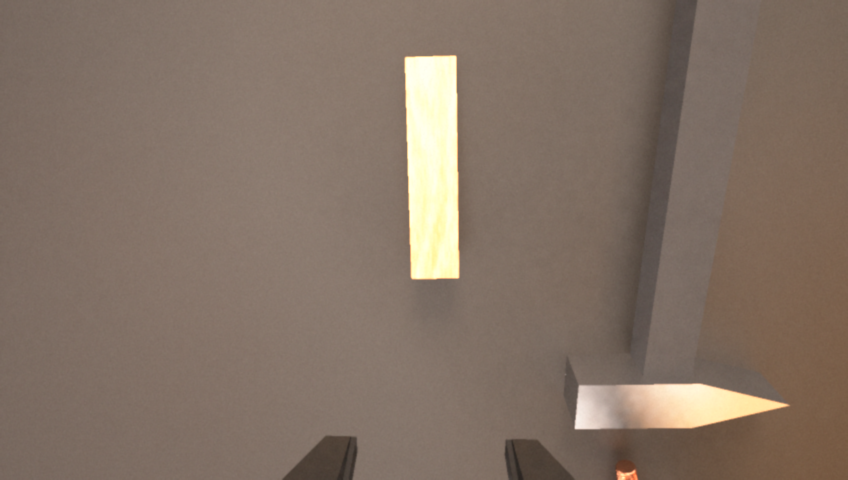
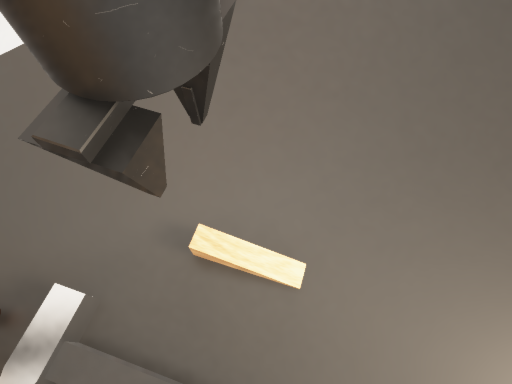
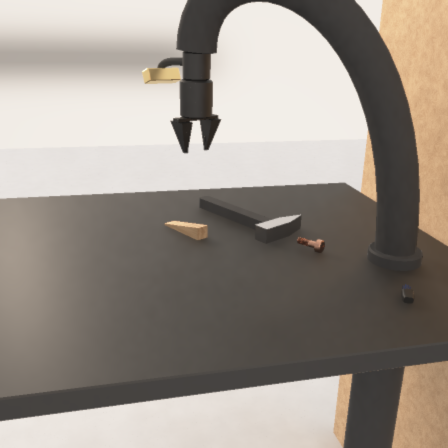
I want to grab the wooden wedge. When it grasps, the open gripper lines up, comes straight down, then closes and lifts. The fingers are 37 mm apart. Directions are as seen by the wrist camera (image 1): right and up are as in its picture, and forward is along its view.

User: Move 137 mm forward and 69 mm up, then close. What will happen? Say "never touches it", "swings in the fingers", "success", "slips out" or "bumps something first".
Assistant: success

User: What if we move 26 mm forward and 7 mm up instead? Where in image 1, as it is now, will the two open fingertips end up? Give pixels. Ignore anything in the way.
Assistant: [367, 387] and [492, 389]

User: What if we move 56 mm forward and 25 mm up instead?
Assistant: [376, 314] and [481, 316]

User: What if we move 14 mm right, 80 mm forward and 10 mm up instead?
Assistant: [417, 342] and [510, 343]

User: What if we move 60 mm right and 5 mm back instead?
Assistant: [603, 451] and [758, 454]
